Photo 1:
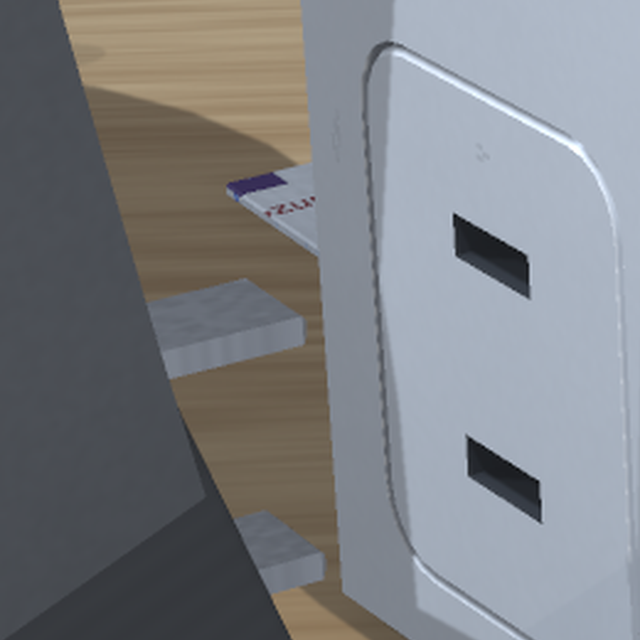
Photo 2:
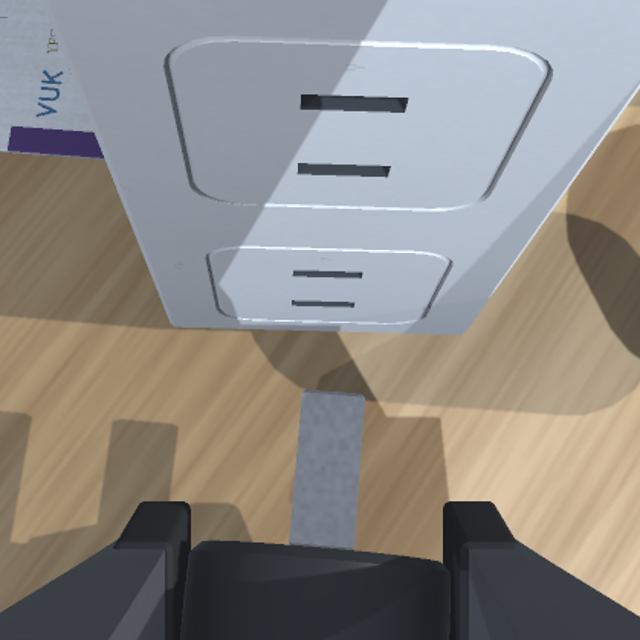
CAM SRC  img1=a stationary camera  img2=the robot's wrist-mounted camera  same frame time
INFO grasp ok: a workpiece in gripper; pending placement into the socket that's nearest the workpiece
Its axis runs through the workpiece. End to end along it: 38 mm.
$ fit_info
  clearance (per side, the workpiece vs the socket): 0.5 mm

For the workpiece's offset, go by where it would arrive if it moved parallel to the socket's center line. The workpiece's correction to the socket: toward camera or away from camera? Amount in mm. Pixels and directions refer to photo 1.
Away from camera, 1 mm.
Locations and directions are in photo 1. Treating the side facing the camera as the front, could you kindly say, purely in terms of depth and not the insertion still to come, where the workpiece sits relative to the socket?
In front of it
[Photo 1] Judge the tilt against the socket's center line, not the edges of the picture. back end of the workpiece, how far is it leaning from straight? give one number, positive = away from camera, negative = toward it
+3°
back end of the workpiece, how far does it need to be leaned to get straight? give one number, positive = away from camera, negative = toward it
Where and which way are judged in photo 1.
-3°
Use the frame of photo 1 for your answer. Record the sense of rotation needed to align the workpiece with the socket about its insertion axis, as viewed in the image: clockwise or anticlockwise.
clockwise
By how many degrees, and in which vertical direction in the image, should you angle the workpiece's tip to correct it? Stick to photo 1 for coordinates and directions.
2° up
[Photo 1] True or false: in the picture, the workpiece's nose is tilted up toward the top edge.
False
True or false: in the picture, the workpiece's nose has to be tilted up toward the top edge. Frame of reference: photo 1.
True
